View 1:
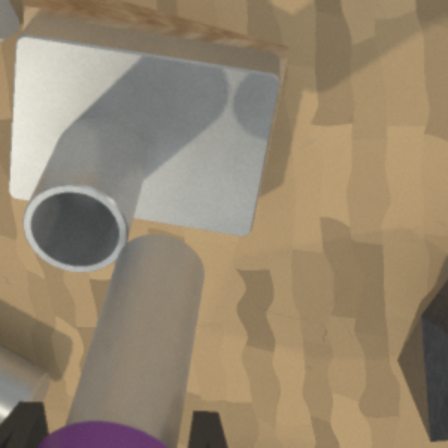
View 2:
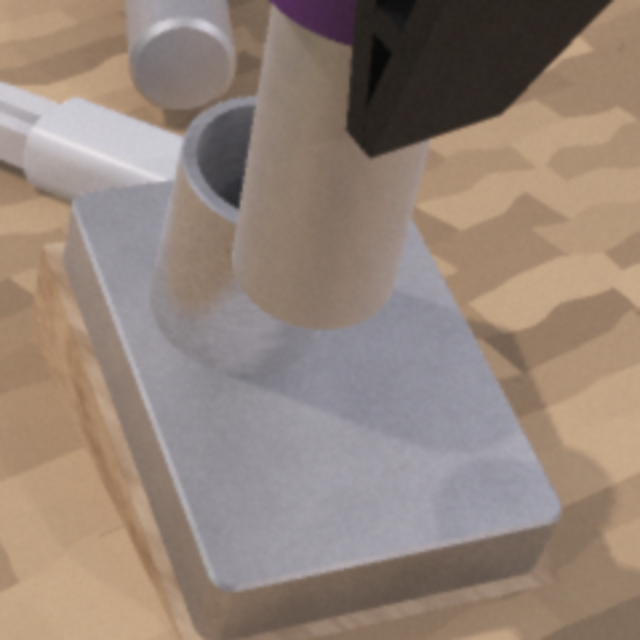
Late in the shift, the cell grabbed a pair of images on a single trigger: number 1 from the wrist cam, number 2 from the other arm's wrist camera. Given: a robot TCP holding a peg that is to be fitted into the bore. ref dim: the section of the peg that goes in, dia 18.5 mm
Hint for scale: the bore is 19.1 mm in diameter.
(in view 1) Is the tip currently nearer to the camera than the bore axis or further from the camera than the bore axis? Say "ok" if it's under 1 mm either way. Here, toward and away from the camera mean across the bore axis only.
ok

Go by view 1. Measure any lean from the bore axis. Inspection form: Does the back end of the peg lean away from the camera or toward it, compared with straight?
The back end leans 3° away from the camera.

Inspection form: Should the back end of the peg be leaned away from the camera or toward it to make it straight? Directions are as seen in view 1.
The back end should be leaned 3° toward the camera.
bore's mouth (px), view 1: (75, 230)
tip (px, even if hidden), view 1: (161, 265)
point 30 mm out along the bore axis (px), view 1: (35, 340)
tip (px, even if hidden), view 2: (312, 272)
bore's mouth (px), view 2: (274, 161)
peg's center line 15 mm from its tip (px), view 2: (331, 180)
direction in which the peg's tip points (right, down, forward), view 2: [-0.07, 0.73, 0.68]
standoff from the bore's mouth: 2.7 mm
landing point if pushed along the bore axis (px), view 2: (307, 287)
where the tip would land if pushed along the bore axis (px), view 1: (162, 256)
